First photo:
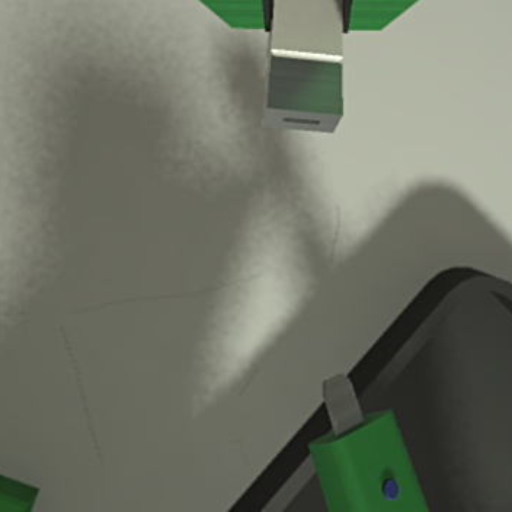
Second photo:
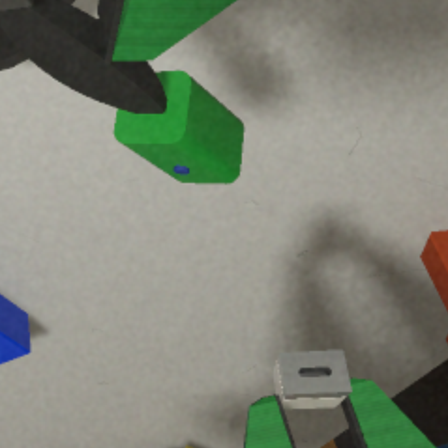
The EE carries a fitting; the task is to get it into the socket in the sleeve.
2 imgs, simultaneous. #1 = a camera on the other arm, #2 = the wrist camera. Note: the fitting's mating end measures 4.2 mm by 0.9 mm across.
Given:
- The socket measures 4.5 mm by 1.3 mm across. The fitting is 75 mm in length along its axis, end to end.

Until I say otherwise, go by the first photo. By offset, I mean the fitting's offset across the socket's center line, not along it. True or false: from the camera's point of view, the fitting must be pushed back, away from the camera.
False

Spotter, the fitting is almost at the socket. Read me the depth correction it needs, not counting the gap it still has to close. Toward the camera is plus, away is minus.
+24.6 mm

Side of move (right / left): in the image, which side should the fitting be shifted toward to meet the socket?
Left

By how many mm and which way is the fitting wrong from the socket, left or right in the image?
4.4 mm right

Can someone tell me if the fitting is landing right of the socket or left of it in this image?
It's landing right of it.

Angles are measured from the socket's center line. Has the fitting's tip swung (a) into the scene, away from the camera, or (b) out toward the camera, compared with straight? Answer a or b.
b

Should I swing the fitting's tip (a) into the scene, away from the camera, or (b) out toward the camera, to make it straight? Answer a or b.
a

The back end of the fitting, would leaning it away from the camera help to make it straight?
No

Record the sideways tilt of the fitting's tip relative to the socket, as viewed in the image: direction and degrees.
Left, 22°
